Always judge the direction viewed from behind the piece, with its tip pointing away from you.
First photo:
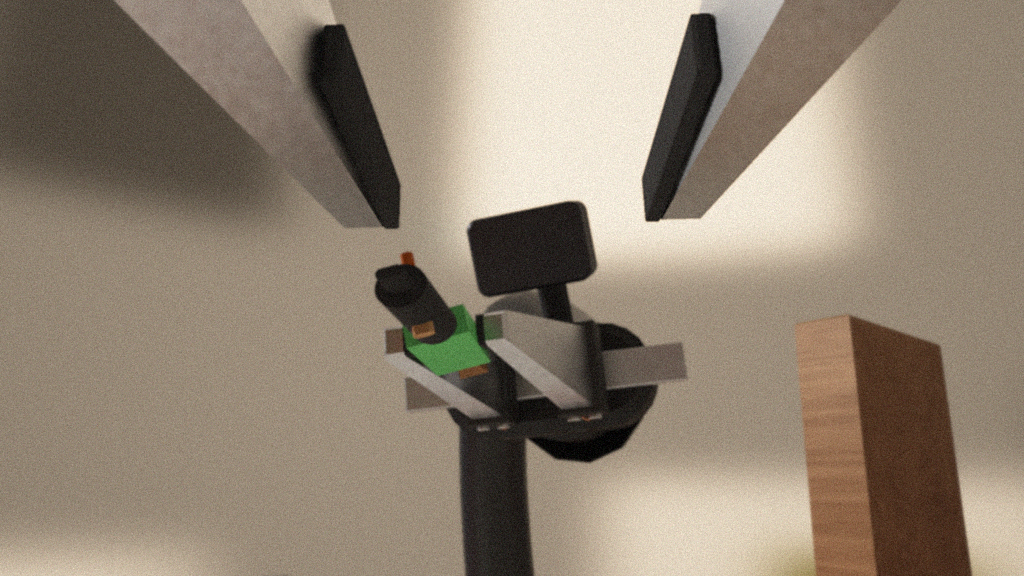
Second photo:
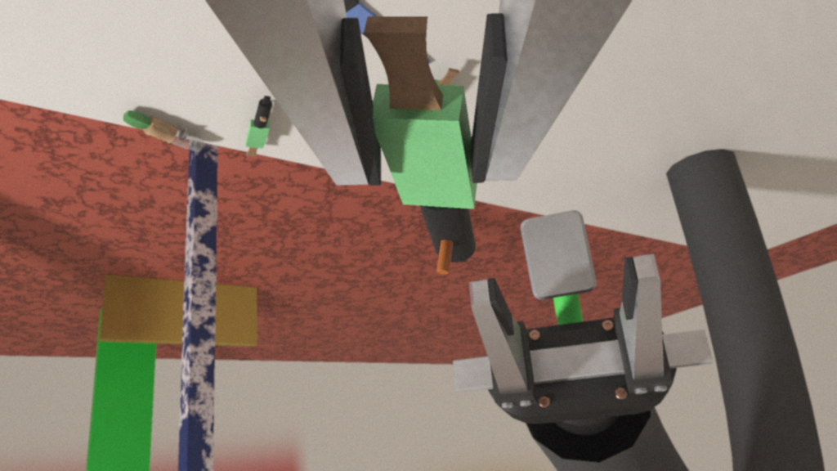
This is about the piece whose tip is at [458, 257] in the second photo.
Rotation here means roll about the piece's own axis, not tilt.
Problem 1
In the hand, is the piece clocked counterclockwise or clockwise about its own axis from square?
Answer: Clockwise
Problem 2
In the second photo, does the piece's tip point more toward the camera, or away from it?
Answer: Away
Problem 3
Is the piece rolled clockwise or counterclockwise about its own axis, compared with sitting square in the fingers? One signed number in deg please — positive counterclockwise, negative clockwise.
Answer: -10
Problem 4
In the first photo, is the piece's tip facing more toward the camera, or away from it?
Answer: Toward
